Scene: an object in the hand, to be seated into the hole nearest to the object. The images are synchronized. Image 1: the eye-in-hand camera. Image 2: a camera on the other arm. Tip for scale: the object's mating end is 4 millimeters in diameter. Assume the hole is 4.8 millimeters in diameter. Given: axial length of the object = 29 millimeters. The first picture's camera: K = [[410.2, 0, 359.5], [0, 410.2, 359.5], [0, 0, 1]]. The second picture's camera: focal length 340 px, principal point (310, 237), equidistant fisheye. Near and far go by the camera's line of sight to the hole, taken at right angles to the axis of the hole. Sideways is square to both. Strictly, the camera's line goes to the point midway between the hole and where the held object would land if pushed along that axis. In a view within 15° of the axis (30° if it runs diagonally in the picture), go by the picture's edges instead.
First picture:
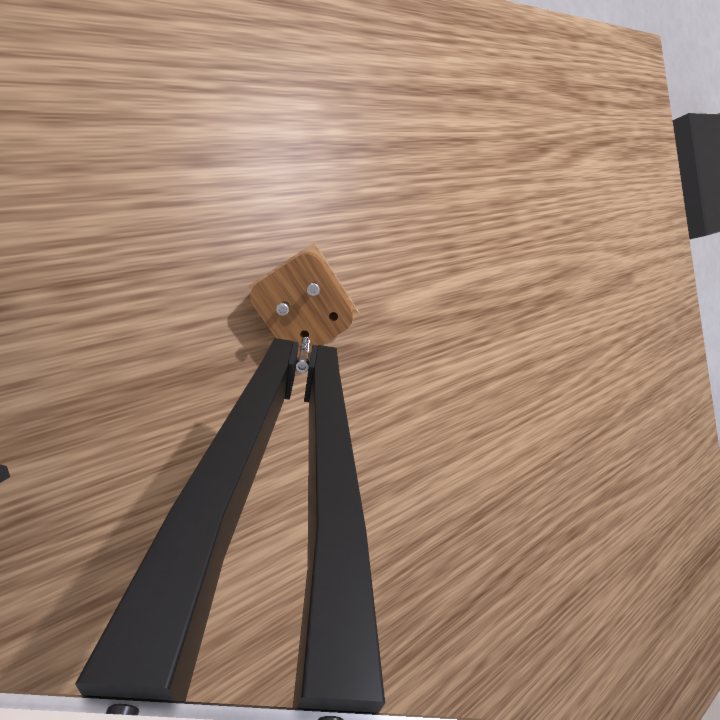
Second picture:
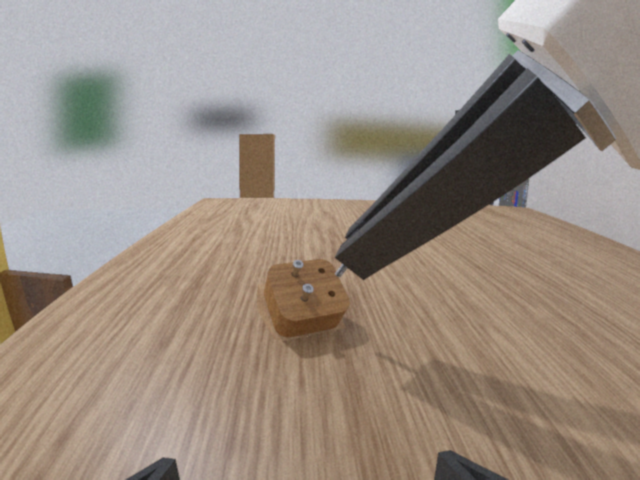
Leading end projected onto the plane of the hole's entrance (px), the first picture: (307, 332)
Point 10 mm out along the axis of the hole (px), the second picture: (336, 284)
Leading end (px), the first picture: (305, 340)
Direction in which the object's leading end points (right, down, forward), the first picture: [-0.06, -0.44, 0.90]
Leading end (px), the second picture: (338, 274)
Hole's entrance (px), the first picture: (304, 334)
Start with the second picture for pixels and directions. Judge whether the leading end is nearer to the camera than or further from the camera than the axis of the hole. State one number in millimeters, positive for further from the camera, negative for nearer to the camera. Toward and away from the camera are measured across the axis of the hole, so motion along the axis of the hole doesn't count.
1.5
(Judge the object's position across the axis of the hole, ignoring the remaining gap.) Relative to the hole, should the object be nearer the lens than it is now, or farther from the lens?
Nearer
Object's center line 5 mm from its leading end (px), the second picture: (342, 269)
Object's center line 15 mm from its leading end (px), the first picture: (303, 353)
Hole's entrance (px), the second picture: (331, 293)
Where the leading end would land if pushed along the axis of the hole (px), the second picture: (330, 291)
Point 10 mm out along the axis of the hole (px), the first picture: (303, 339)
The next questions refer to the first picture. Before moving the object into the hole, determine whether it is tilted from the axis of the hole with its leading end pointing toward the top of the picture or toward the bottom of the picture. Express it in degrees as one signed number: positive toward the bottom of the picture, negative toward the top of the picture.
-8
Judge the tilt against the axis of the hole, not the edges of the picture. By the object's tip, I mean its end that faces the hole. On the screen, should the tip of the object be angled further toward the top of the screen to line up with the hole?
No
